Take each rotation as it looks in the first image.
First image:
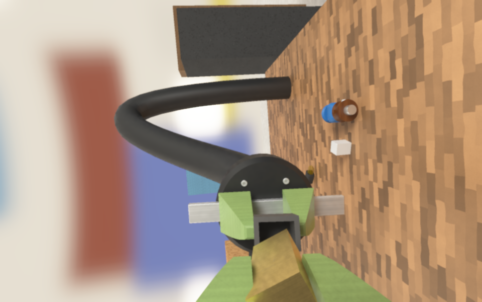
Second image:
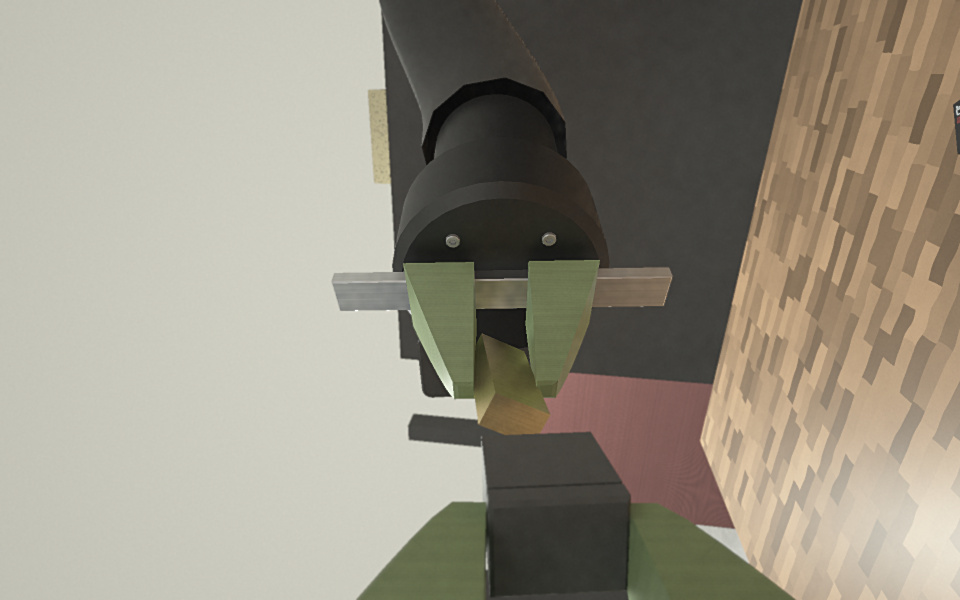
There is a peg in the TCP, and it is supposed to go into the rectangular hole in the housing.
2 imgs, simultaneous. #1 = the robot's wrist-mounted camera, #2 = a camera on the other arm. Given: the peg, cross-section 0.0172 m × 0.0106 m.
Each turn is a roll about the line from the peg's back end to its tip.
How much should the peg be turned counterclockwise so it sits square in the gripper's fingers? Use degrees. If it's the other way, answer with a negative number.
-27
